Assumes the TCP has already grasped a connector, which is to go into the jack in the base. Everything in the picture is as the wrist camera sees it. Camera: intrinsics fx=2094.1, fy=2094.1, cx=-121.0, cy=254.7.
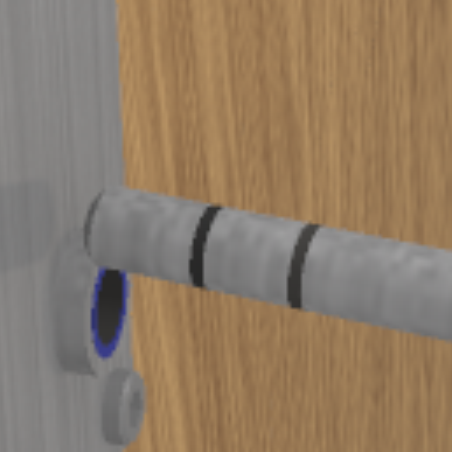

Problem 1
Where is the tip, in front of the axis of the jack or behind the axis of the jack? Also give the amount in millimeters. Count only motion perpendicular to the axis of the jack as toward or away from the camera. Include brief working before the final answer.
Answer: Tip at [95, 223], jack at [109, 304]
Gap along the axis ≈ 0.4 mm
Pushed straight in, it lands at [90, 223]
Its miss has a component of 27.0 px toward the viewer
Scale that way ≈ 3.99 px/mm
Offset = 27.0 / 3.99 = 6.8 mm
Final answer: In front, 6.8 mm

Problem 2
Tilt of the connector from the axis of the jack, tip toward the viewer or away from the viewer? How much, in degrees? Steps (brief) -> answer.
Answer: Tip at [95, 223]
20 mm back along its center line: [348, 275]
If it were straight, that would be at [355, 246]
The difference has a component of 2.5 px toward the viewer
At about 2.8 px/mm, that's 2.5 / 2.8 = 0.9 mm
Its rear end leans asin(0.9 / 20) = 3° that way, so its tip points away from the viewer
Final answer: Away, 3°

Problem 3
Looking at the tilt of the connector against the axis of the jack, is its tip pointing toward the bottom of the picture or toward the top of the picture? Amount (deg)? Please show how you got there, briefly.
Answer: Tip at [95, 223]
20 mm back along its center line: [348, 275]
If it were straight, that would be at [355, 246]
The difference has a component of 29.8 px toward the bottom of the picture
At about 13.72 px/mm, that's 29.8 / 13.72 = 2.2 mm
Its rear end leans asin(2.2 / 20) = 6° that way, so its tip points toward the top of the picture
Final answer: Up, 6°

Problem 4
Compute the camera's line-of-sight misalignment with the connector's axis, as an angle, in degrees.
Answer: 69°

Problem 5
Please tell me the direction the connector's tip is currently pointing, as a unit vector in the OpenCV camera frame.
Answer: [-0.87, -0.20, 0.45]
